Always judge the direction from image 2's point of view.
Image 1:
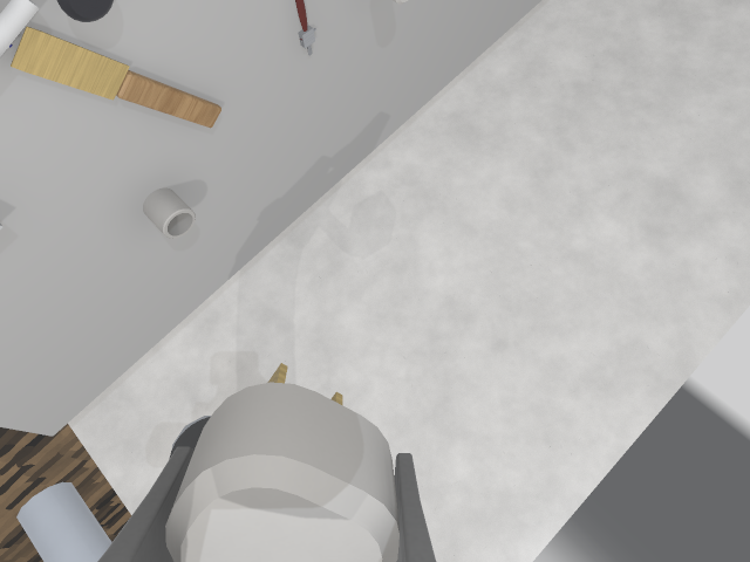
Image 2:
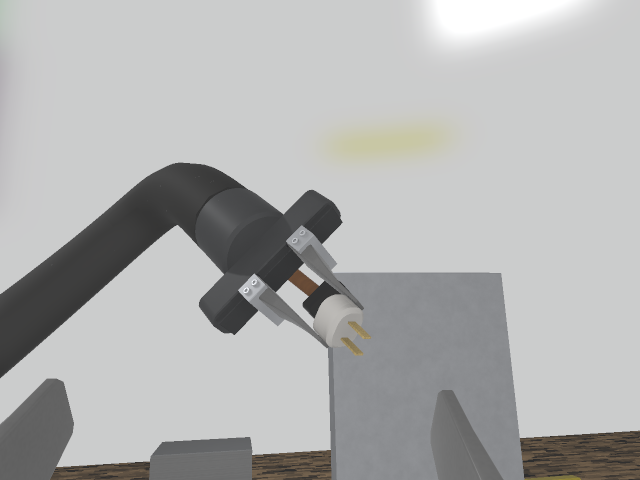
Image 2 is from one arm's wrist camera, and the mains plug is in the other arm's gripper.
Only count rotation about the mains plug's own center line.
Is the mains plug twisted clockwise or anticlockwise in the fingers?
anticlockwise

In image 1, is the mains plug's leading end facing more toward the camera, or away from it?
away
